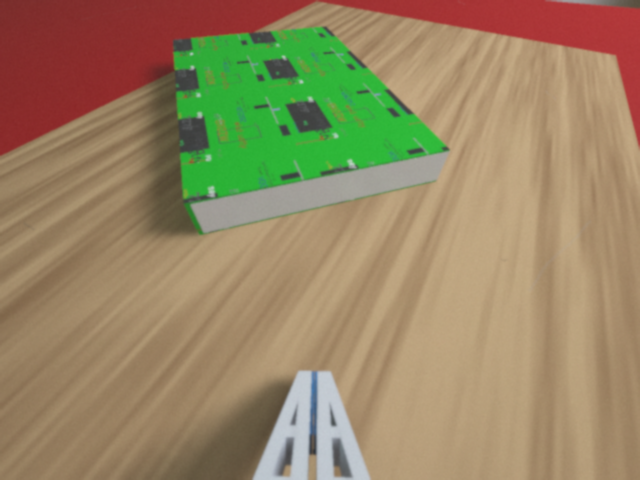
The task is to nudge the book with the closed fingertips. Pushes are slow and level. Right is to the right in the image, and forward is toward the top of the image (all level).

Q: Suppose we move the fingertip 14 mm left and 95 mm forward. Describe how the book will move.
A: It slides along with almost no turn.

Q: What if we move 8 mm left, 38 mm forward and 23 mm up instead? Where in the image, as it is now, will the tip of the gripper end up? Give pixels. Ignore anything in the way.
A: [290, 233]
